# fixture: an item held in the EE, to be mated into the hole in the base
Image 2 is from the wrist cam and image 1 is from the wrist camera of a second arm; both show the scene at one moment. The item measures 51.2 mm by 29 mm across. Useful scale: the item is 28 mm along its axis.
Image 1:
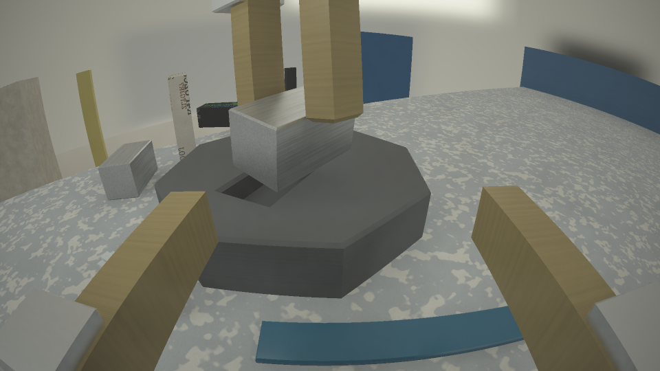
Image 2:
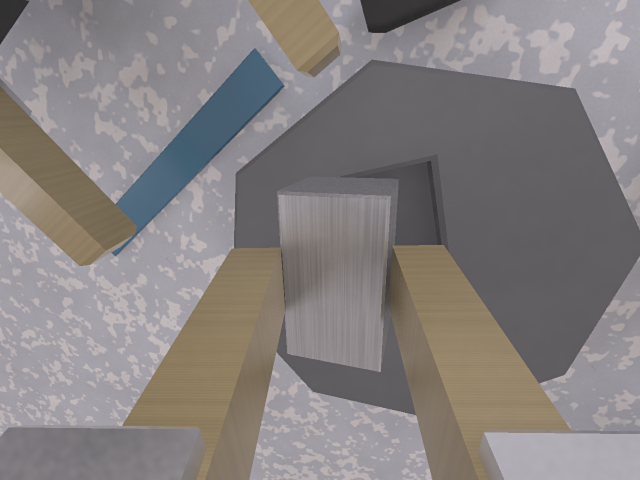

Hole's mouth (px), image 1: (273, 174)
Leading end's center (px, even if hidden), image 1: (295, 157)
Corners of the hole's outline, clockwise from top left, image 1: (219, 189), (277, 153), (321, 161), (268, 204)
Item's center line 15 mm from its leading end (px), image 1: (296, 129)
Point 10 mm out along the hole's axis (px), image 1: (272, 157)
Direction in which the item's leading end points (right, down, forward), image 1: [-0.08, 0.81, 0.58]
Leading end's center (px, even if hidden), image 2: (351, 251)
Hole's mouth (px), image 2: (399, 238)
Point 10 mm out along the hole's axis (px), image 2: (401, 249)
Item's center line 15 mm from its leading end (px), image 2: (342, 268)
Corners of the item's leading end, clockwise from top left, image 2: (313, 178), (396, 181), (387, 317), (316, 307)
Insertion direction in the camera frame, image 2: [0.15, -0.40, 0.91]
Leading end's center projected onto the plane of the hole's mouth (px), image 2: (354, 235)
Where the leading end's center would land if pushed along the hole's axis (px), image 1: (296, 184)
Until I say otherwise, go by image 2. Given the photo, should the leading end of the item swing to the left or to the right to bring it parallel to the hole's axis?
Left
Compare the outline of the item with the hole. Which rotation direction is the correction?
Counterclockwise
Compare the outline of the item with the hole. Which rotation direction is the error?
Clockwise
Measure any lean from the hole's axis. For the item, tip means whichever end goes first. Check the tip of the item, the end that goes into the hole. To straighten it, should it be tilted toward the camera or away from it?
Toward the camera
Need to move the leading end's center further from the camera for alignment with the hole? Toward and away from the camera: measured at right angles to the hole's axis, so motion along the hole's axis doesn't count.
Yes
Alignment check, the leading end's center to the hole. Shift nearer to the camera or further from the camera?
Further
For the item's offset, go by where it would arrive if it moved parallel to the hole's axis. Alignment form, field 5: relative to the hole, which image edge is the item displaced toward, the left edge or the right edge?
Left edge
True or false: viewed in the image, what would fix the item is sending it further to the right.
True
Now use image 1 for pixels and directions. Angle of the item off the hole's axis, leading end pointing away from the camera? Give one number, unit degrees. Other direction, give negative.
8.7
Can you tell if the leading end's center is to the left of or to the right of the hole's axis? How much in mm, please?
11.3 mm right
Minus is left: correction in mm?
-11.3 mm
